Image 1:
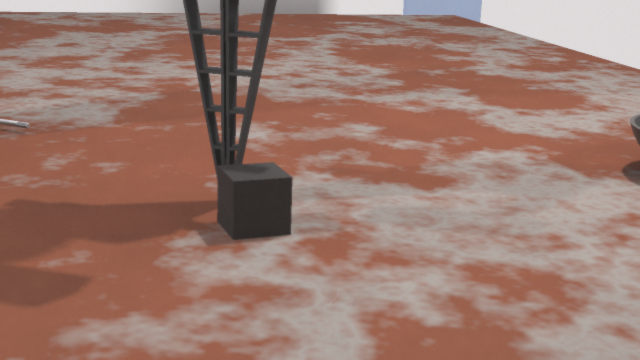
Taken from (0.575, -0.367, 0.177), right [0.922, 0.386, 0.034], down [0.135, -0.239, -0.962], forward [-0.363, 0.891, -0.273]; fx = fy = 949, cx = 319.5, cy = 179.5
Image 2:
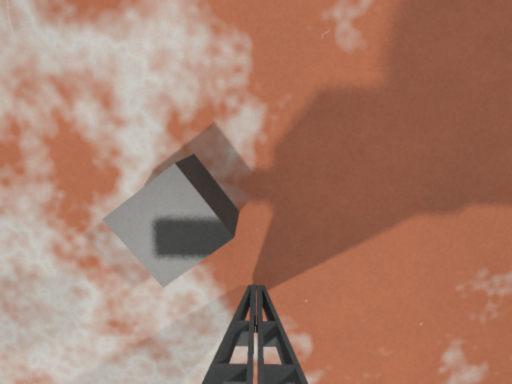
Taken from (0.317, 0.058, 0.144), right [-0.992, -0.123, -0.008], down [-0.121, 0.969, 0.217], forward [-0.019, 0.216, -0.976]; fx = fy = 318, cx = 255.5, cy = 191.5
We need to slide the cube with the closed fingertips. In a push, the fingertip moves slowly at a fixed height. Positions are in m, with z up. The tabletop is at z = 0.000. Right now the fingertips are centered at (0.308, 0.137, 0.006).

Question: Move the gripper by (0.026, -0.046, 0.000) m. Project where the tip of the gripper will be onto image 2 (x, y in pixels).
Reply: (211, 191)

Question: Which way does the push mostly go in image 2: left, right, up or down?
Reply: up

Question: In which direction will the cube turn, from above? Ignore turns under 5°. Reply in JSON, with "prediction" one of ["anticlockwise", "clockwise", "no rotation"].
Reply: {"prediction": "anticlockwise"}

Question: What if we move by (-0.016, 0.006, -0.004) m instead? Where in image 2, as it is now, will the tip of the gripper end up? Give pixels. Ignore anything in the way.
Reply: (288, 302)

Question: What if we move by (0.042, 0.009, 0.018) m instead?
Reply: (155, 322)

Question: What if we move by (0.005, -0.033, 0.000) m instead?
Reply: (254, 225)
